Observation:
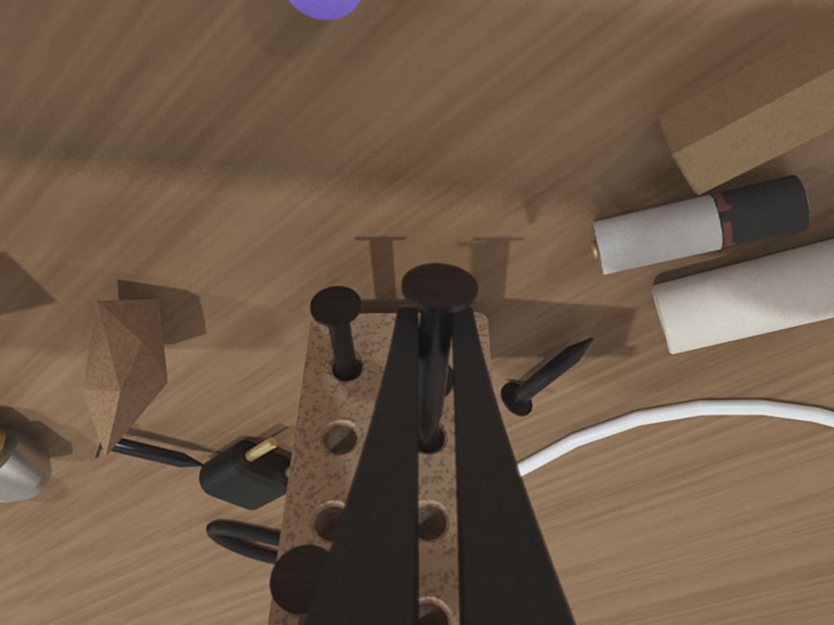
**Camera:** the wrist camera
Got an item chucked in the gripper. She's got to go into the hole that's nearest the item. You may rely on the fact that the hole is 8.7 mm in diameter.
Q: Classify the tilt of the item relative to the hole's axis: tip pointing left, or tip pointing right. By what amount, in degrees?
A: Left, 5°

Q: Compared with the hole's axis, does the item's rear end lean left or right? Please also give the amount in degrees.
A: Right, 5°

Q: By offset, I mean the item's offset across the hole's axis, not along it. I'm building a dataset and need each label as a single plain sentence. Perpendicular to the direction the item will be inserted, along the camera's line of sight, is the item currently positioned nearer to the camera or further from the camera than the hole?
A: It is positioned further from the camera.

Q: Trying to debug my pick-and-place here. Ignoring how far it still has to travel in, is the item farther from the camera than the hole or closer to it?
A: Farther

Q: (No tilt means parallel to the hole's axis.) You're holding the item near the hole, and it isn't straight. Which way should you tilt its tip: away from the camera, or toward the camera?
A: away

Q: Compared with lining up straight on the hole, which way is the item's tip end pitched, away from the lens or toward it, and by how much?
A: Toward the lens, 11°

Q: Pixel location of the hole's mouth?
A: (428, 520)

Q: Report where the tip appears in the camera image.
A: (425, 441)

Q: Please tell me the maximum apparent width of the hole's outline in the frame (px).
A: 36 px

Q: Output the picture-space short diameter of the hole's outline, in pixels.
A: 35 px

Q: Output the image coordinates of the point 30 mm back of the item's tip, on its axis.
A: (435, 329)

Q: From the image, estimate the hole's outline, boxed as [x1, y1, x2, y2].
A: [410, 503, 446, 538]

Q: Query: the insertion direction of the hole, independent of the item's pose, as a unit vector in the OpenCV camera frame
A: [0.03, 0.65, 0.76]

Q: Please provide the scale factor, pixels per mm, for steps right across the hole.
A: 4.2

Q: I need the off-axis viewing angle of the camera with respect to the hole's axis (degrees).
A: 24°

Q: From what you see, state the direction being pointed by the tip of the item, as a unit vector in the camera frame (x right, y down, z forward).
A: [-0.05, 0.78, 0.62]

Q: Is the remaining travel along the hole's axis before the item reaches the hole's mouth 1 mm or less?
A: No

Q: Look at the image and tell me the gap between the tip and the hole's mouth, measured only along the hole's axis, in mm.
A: 32 mm

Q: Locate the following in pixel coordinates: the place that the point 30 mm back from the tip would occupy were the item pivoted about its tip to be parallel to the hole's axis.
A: (421, 352)

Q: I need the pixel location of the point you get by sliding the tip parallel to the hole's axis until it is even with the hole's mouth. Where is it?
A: (427, 508)
